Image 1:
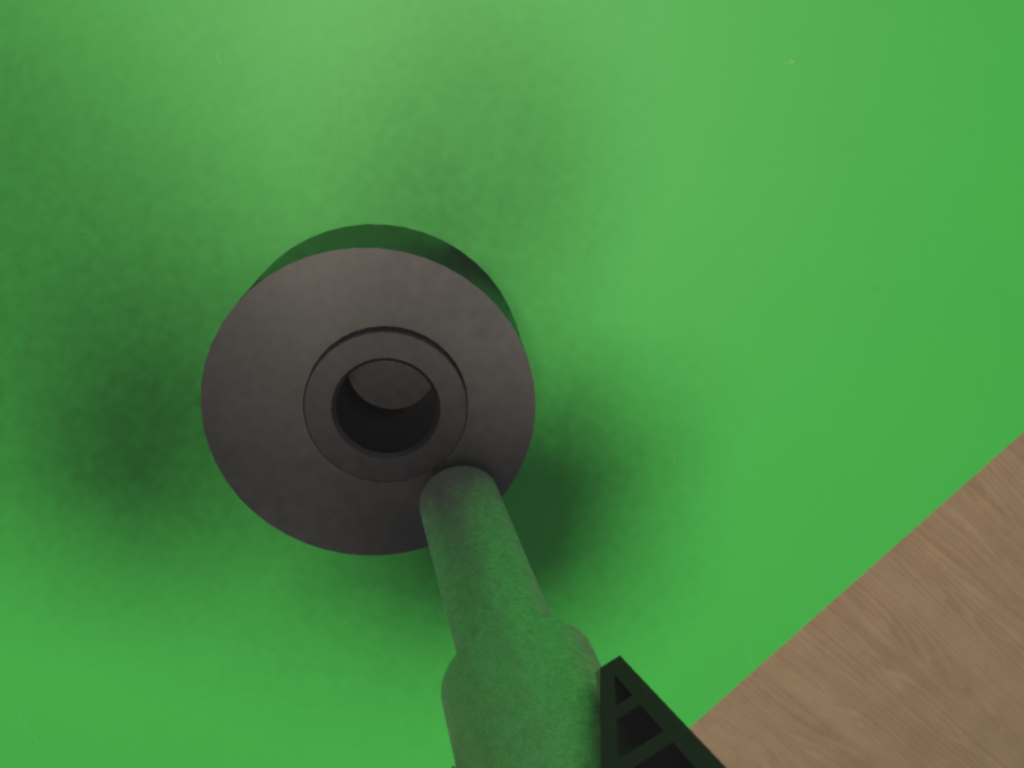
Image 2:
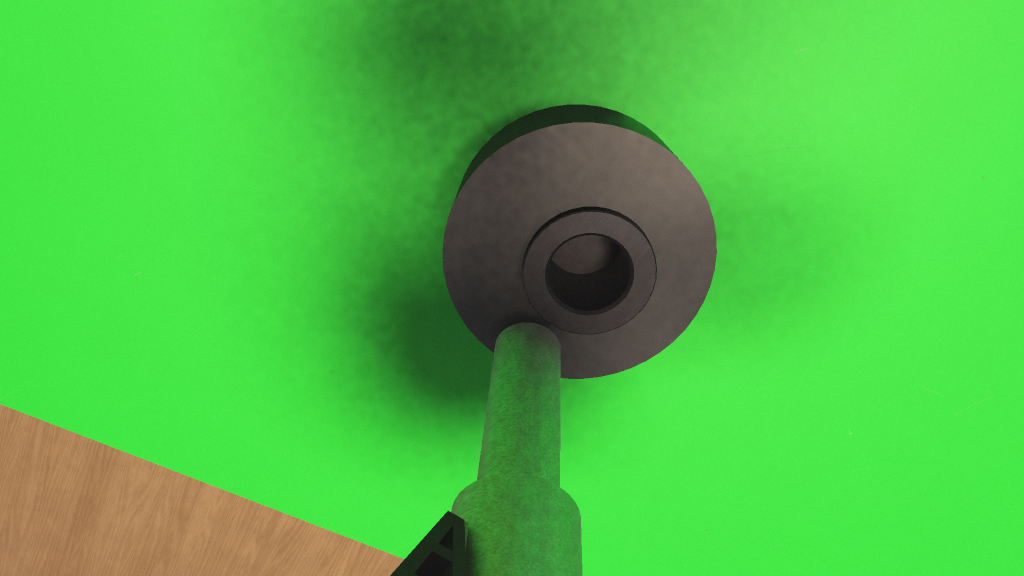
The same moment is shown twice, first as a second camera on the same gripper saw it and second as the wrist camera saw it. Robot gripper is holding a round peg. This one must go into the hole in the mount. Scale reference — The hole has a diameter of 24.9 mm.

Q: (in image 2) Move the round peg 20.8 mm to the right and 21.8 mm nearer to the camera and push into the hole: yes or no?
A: No. Swing the round peg's back end 3 deg to the right and 9 deg nearer to the camera, pivoting on its leading end. Then make that move, and guide it straight in.
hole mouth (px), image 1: (386, 409)
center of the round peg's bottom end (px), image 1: (459, 500)
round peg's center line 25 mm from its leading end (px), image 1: (478, 558)
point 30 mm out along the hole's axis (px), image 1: (379, 460)
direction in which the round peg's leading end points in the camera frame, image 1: [-0.25, -0.41, 0.88]
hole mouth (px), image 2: (589, 275)
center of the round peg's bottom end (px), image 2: (527, 349)
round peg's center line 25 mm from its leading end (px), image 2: (523, 403)
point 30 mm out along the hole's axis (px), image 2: (598, 318)
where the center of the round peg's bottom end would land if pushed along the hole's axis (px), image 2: (527, 344)
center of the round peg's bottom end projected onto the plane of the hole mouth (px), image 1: (458, 494)
